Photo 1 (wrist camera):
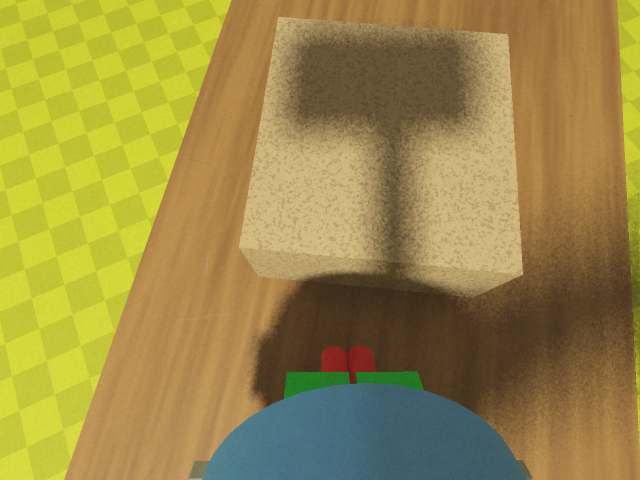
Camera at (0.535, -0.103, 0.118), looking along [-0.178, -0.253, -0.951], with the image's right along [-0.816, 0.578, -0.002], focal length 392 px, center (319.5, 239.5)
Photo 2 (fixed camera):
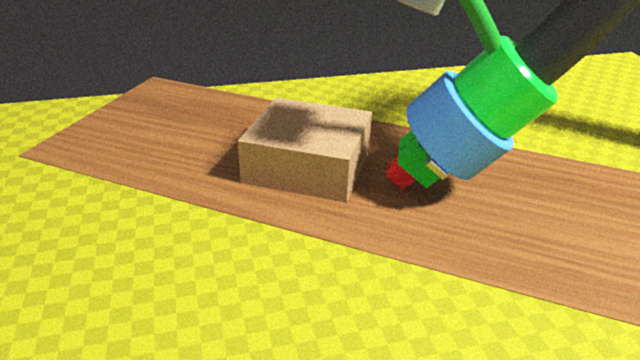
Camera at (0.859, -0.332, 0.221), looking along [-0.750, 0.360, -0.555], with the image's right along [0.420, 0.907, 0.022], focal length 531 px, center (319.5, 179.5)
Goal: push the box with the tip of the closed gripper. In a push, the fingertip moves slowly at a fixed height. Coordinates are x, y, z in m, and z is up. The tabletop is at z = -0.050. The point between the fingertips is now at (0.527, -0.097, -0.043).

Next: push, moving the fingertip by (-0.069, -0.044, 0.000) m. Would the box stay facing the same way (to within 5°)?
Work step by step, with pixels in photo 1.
The push goes from (346, 368) to (410, 190).
In photo 1, it goes mostly up.
The center of mass is at (378, 160). Projected to the push's height, it's at (373, 176).
The push's line passes right of the center of mass.
Pushing up, right of the center of mass, turns it counterclockwise.
Answer: No.

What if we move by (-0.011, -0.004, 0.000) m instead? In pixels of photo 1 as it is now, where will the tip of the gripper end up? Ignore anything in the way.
(362, 343)

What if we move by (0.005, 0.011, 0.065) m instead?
(373, 425)
